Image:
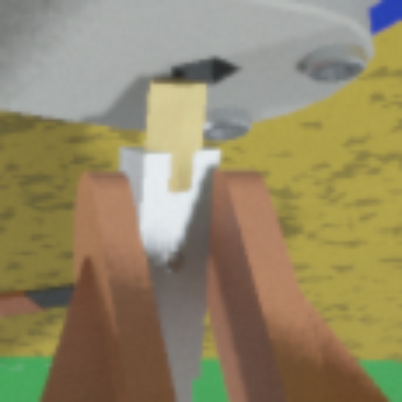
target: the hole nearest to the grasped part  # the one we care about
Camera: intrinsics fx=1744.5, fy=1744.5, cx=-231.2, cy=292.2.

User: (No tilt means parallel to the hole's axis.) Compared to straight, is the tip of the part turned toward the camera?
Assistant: Yes
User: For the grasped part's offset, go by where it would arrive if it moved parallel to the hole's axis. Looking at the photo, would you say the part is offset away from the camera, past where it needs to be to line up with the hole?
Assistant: No
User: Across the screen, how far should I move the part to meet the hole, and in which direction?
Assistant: 2 mm to the right
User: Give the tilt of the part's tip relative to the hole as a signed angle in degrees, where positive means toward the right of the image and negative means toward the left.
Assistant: +10°
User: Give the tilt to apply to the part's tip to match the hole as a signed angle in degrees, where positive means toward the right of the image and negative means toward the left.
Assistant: -10°
